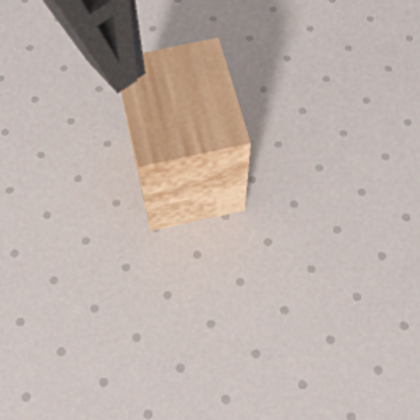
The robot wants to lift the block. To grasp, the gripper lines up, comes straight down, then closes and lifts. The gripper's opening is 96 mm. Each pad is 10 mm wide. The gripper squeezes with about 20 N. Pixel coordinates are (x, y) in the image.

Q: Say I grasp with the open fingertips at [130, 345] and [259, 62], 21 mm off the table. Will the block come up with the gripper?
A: No.
